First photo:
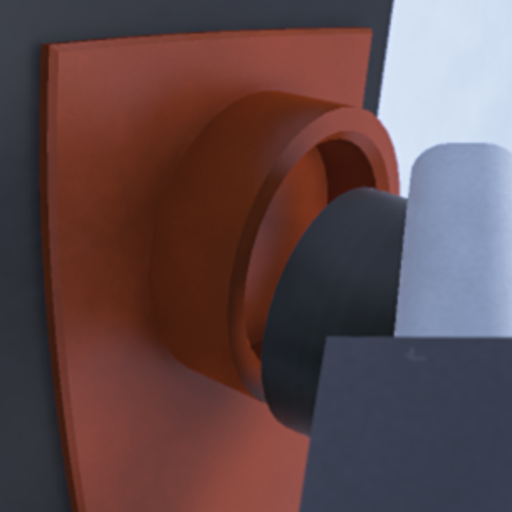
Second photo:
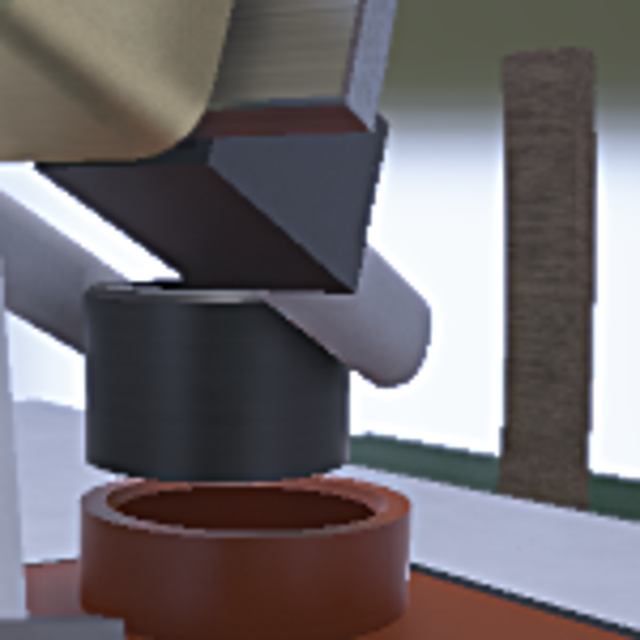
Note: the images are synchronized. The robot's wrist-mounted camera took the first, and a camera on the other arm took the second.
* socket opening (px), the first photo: (326, 260)
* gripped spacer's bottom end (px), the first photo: (338, 311)
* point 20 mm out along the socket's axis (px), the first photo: (436, 295)
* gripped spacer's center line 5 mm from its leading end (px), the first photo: (366, 321)
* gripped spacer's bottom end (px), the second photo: (217, 457)
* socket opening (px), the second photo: (246, 500)
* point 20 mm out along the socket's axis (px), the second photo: (248, 368)
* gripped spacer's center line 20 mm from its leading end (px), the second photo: (217, 319)
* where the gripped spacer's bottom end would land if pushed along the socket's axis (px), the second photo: (215, 510)
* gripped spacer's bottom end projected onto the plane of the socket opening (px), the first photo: (296, 296)
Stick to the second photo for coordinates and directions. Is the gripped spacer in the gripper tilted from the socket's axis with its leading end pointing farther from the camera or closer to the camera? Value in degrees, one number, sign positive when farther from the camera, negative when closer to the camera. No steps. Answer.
1
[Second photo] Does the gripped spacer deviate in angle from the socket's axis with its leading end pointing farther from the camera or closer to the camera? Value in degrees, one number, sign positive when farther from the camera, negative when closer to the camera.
1
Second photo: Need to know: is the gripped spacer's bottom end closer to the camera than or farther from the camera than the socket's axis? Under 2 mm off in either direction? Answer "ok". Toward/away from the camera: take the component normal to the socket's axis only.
closer
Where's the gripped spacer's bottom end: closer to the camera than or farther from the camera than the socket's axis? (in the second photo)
closer
